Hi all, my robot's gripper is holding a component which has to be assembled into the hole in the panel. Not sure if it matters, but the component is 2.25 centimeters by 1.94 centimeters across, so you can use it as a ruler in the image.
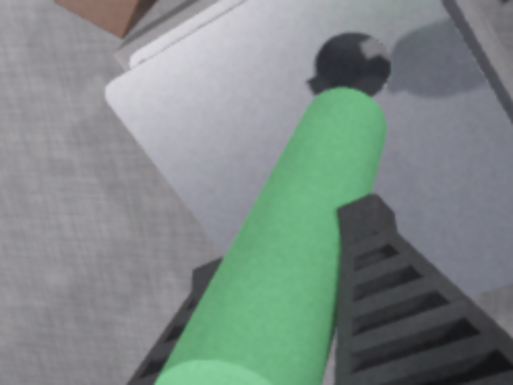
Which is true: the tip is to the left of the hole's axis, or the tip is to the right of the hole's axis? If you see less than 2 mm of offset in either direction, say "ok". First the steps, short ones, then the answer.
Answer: Tip at (344,126), hole at (352,68)
Gap along the axis ≈ 28.9 mm
Pushed straight in, it lands at (355,74)
Its miss has a component of 3.8 px right
Scale that way ≈ 3.87 px/mm
Offset = 3.8 / 3.87 = 1.0 mm
Answer: ok
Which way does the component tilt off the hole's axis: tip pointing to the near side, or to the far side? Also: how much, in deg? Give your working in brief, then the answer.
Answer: Tip at (344,126)
50 mm back along its center line: (302,231)
If it were straight, that would be at (316,261)
The difference has a component of 24.8 px to the near side
At about 4.5 px/mm, that's 24.8 / 4.5 = 5.5 mm
Its back end leans asin(5.5 / 50) = 6° that way, so its tip points to the far side
Answer: far side, 6 degrees
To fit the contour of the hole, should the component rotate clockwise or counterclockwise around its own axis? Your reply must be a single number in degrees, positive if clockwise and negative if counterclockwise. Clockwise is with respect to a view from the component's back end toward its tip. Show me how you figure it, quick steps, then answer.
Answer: Across its tip, its midline runs from (325,94) to (363,157)
Matched to the hole, that would run from (325,94) to (363,158)
So it's rolled about 0°
Answer: 0
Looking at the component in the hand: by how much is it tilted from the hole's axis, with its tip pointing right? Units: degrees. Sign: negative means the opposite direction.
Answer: 4
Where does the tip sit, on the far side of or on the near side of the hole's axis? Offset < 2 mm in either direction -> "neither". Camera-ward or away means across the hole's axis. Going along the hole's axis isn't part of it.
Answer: neither
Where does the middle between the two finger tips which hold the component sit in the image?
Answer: (288,242)
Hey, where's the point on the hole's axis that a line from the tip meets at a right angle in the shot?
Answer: (341,120)
